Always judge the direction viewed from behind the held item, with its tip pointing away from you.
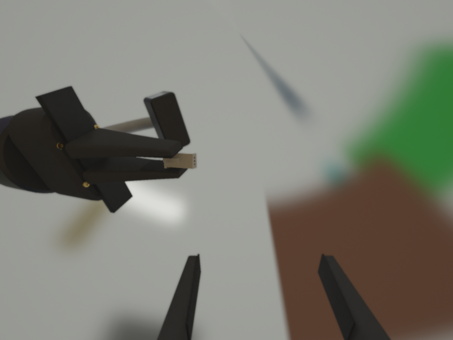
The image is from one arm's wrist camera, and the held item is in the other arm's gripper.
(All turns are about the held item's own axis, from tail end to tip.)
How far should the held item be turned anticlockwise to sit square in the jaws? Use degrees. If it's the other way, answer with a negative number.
-26
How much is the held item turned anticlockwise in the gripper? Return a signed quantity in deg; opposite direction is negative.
26
